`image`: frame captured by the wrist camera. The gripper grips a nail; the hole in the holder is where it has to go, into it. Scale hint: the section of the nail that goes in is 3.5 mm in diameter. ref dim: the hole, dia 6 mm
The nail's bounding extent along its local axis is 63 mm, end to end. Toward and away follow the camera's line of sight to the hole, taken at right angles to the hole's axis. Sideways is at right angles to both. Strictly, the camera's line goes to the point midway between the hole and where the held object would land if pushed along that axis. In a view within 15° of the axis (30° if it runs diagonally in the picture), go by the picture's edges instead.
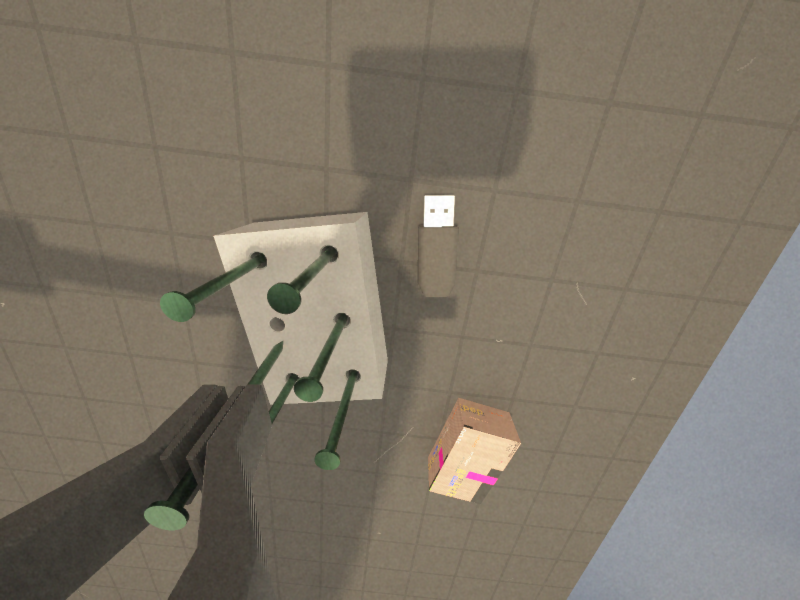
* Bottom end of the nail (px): [282, 341]
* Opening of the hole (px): [276, 325]
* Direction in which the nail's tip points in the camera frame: [0.00, -0.43, 0.90]
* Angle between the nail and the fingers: 0°
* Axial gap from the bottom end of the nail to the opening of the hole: 7 mm
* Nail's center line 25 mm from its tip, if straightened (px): [250, 383]
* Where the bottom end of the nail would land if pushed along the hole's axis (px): [289, 332]

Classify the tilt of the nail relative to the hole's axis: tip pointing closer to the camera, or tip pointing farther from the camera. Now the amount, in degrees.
0°

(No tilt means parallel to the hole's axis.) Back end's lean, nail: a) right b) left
a
